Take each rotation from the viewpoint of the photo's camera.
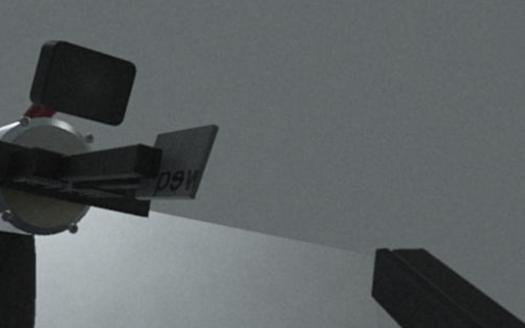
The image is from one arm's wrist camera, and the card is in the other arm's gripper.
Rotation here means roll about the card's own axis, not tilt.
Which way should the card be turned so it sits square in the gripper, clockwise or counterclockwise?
Counterclockwise

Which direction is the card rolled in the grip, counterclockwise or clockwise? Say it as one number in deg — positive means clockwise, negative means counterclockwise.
13
